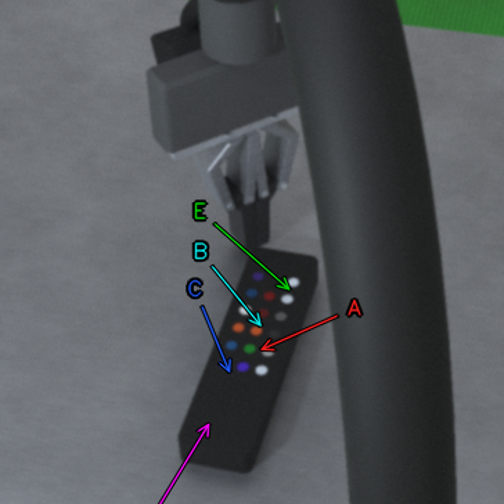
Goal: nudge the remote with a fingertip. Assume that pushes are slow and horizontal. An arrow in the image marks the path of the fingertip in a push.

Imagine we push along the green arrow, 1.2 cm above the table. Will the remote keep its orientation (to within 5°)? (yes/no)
no
